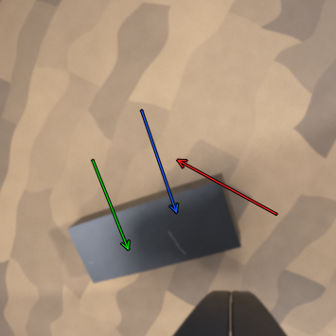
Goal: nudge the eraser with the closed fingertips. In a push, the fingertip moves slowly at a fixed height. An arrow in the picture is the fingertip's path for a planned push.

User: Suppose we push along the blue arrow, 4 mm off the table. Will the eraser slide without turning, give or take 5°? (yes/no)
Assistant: no
